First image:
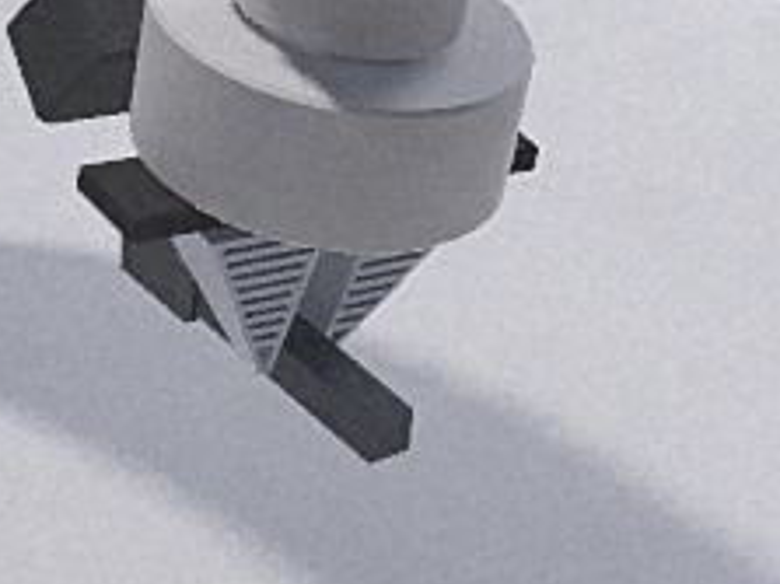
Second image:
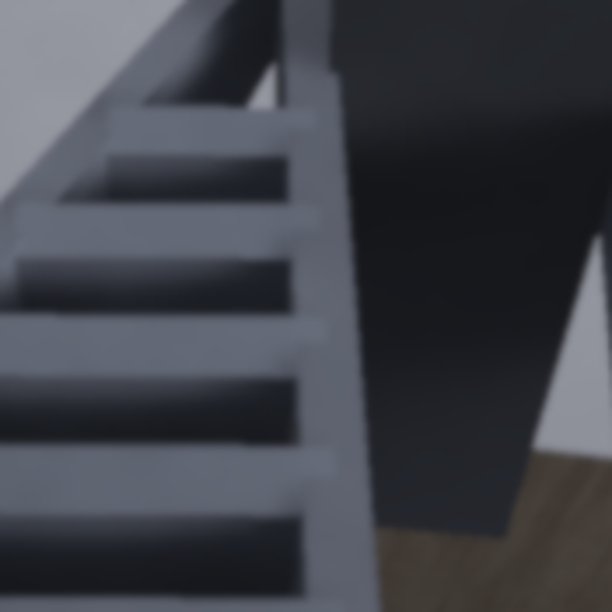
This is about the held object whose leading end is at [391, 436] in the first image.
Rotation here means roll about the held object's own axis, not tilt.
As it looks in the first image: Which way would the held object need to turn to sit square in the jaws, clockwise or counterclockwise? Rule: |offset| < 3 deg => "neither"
clockwise
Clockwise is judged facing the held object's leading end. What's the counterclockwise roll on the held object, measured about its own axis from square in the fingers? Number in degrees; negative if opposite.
5
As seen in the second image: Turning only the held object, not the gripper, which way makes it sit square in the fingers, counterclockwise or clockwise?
counterclockwise
